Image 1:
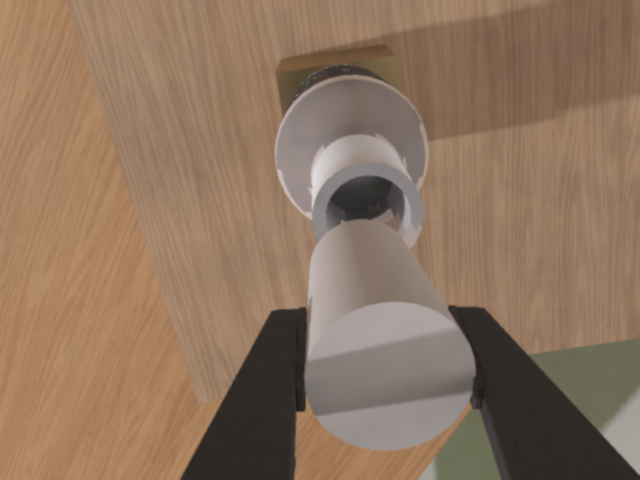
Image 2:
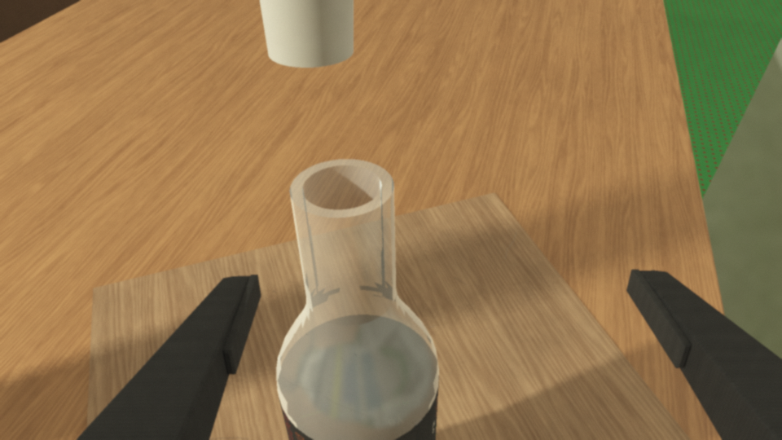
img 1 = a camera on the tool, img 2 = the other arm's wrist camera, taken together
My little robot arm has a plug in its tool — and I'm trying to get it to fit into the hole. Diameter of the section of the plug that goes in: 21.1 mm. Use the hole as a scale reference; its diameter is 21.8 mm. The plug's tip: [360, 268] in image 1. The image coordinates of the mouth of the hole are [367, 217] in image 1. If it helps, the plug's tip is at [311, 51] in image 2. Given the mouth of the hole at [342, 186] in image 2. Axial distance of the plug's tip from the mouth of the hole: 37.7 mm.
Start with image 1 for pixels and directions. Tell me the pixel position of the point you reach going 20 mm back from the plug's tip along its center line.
[372, 313]
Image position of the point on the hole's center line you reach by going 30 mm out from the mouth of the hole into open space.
[379, 260]
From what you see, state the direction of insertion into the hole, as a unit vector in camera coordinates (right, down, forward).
[0.00, -0.35, 0.94]
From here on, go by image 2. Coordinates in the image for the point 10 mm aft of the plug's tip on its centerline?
[307, 7]
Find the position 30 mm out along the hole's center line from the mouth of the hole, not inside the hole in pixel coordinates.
[333, 83]
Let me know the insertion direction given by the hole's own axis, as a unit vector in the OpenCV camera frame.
[0.02, 0.79, 0.61]
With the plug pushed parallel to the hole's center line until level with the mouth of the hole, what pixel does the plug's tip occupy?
[325, 185]
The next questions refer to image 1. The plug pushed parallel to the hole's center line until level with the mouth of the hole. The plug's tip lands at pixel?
[350, 212]
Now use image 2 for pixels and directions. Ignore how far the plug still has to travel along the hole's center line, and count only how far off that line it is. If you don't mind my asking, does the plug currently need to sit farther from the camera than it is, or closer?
closer
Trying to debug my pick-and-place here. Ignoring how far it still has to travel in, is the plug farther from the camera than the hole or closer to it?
Farther
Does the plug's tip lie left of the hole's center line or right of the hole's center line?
Left
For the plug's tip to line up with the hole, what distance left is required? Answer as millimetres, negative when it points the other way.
-4.4
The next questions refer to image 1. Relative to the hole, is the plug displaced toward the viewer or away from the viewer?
Toward the viewer
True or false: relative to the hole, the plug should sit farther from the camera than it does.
True
